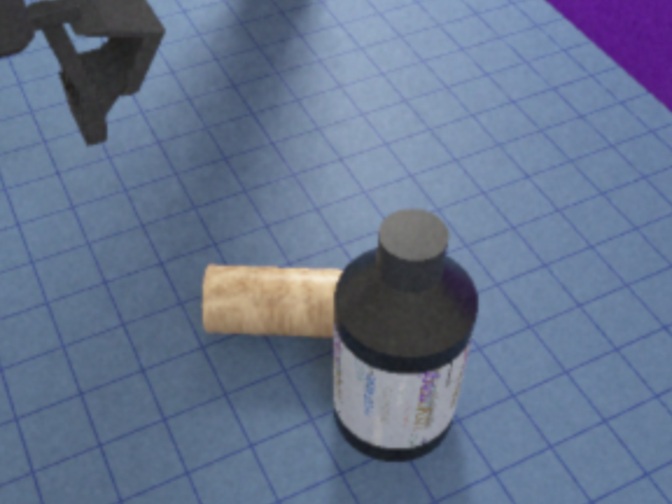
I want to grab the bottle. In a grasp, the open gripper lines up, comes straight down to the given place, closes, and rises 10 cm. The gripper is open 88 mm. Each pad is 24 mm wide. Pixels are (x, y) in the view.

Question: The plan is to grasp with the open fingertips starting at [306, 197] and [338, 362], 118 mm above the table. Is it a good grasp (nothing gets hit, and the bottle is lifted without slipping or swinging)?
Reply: No.
